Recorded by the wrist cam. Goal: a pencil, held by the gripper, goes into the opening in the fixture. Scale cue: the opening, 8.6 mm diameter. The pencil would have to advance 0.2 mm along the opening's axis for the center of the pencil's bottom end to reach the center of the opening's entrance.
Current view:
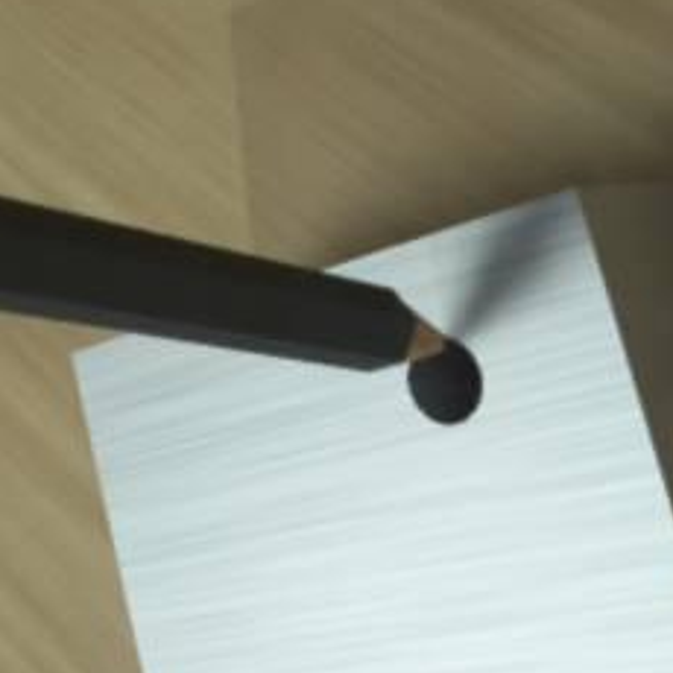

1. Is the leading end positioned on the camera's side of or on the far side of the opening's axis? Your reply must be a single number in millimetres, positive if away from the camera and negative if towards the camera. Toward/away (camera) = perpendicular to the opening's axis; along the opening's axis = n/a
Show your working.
Leading end at (449, 344), opening at (444, 380)
Gap along the axis ≈ 0.2 mm
Pushed straight in, it lands at (450, 344)
Its miss has a component of 14.5 px towards the camera
Scale that way ≈ 8.8 px/mm
Offset = 14.5 / 8.8 = 1.6 mm
Final answer: -1.6
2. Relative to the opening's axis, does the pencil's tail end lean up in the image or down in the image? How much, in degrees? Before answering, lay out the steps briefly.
Leading end at (449, 344)
50 mm back along its center line: (92, 272)
If it were straight, that would be at (85, 411)
The difference has a component of 134.6 px up in the image
At about 13.59 px/mm, that's 134.6 / 13.59 = 9.9 mm
Its tail end leans asin(9.9 / 50) = 11° that way, so its leading end points down in the image
Final answer: Up, 11°
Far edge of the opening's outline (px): (408, 387)
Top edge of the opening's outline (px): (434, 337)
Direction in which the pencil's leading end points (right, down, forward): [0.67, 0.20, 0.72]
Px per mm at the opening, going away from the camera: 8.8
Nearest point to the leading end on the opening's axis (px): (443, 381)
